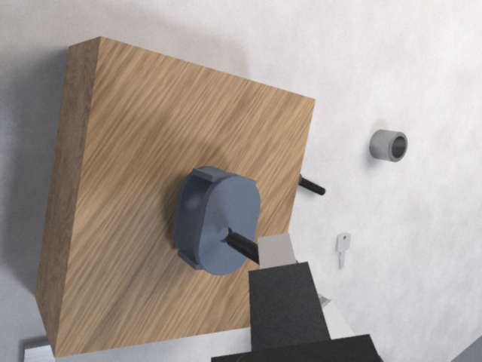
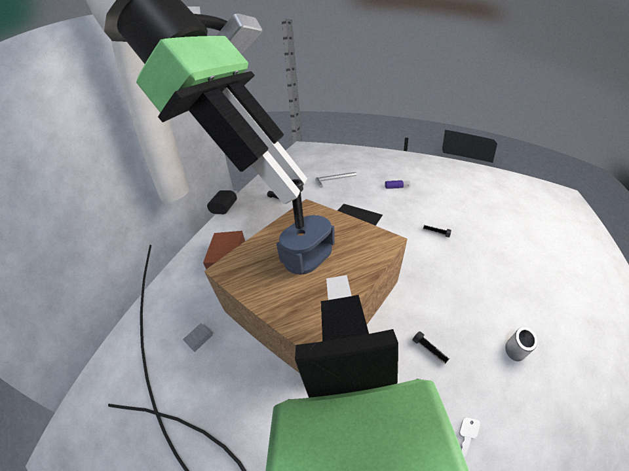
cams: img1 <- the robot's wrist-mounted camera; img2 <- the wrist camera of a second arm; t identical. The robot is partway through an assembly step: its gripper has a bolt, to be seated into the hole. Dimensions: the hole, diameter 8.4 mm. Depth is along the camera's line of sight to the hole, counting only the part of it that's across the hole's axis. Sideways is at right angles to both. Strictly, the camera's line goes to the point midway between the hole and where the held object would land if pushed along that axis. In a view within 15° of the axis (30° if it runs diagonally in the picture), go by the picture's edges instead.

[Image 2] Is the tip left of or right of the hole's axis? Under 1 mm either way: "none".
none

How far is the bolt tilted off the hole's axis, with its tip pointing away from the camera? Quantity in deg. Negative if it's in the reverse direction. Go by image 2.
0

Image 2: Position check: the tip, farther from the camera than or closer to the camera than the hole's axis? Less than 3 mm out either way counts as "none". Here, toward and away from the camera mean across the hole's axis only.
none
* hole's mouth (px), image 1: (225, 234)
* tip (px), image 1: (232, 239)
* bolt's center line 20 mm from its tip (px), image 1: (256, 253)
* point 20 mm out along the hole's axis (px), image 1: (248, 248)
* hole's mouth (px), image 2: (300, 232)
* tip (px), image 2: (299, 226)
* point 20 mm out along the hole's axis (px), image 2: (298, 214)
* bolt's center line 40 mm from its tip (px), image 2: (295, 186)
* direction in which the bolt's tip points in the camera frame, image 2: [0.06, 0.77, 0.63]
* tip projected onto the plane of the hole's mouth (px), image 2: (300, 232)
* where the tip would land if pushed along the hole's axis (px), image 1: (225, 235)
